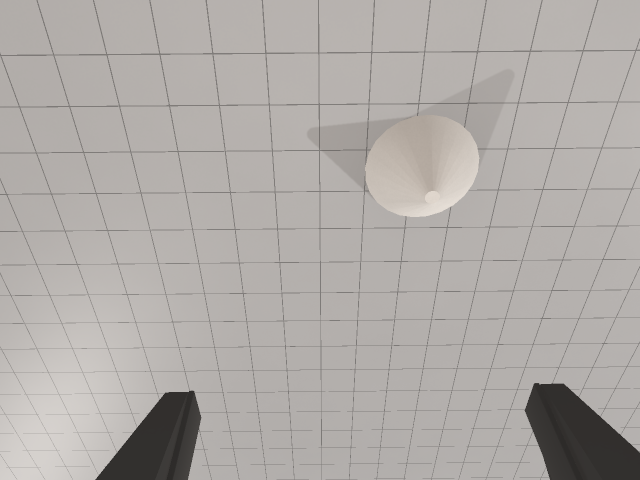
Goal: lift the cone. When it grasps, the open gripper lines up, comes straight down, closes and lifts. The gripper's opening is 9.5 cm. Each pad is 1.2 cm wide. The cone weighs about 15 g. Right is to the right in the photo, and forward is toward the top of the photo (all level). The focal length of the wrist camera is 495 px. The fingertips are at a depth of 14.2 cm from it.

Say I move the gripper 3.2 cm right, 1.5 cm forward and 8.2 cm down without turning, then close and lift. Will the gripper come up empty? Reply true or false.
true

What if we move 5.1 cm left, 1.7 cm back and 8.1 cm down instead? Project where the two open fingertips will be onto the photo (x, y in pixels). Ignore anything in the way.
[124, 271] and [339, 266]

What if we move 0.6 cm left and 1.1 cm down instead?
[186, 373] and [497, 366]

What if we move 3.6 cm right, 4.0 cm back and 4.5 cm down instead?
[321, 370] and [553, 365]
